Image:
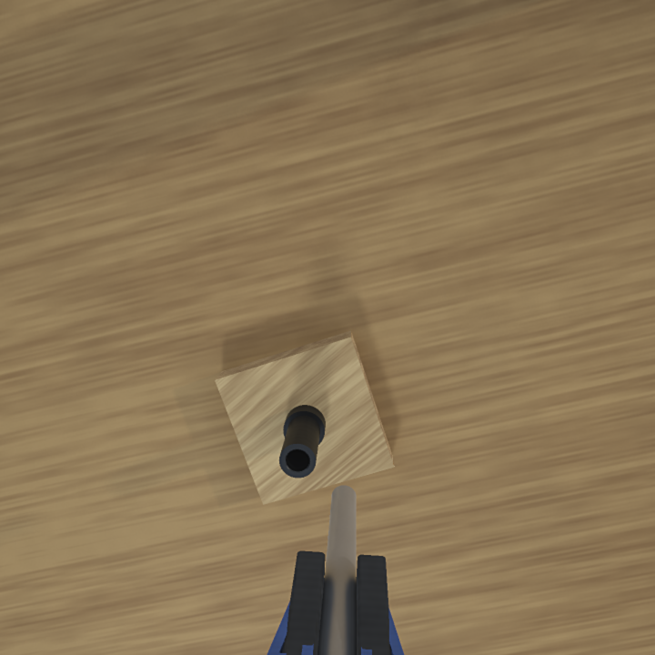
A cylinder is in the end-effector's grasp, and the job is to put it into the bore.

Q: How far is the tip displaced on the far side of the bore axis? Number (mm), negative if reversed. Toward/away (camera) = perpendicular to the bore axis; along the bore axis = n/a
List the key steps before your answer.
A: Tip at (343, 496), bore at (297, 461)
Gap along the axis ≈ 34.9 mm
Pushed straight in, it lands at (345, 449)
Its miss has a component of 17.4 px nearer to the camera
Scale that way ≈ 2.44 px/mm
Offset = 17.4 / 2.44 = 7.1 mm
Answer: -7.1

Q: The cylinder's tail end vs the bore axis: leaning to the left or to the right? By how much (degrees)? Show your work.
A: Tip at (343, 496)
50 mm back along its center line: (338, 609)
If it were straight, that would be at (341, 609)
The difference has a component of 2.1 px to the left
At about 4.42 px/mm, that's 2.1 / 4.42 = 0.5 mm
Its tail end leans asin(0.5 / 50) = 1° that way, so its tip points to the right
Answer: 1° left
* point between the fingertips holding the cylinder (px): (340, 582)
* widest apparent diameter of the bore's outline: 24 px
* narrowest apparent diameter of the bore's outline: 22 px
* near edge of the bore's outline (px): (298, 450)
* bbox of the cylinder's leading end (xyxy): [331, 485, 356, 507]
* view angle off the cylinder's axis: 29°
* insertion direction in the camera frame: [0.04, -0.21, 0.98]
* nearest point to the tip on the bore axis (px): (287, 509)
